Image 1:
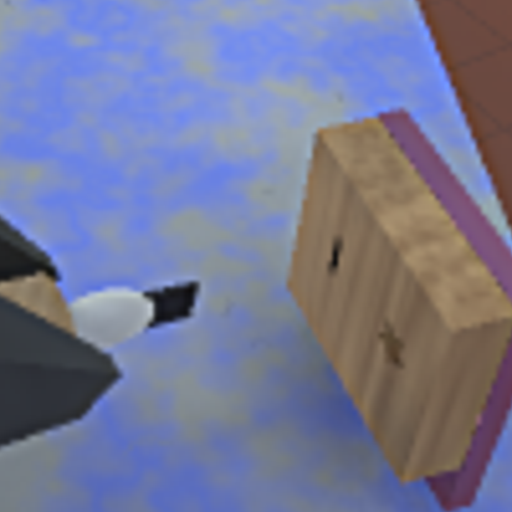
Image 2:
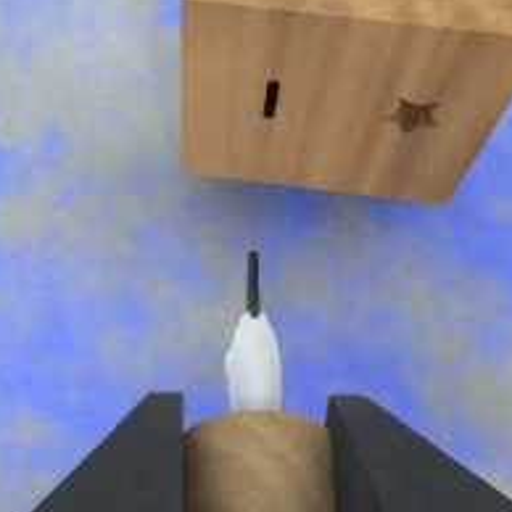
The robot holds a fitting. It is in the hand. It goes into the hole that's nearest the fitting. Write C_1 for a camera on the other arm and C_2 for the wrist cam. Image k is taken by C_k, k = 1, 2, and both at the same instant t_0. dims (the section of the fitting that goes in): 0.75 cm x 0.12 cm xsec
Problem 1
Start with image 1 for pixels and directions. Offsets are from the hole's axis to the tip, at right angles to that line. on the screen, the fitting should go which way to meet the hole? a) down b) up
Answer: b
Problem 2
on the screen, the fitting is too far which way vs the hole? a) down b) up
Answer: a
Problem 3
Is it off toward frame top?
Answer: No
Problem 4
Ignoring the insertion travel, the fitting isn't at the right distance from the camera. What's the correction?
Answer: Bring it closer to the camera.
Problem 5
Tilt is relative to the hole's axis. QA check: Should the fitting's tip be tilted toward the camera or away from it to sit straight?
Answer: The tip should be tilted 12° toward the camera.
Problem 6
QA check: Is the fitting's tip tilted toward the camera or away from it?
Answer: The tip is tilted 12° away from the camera.
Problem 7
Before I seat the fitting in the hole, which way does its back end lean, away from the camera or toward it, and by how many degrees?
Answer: Toward the camera, by 12 degrees.
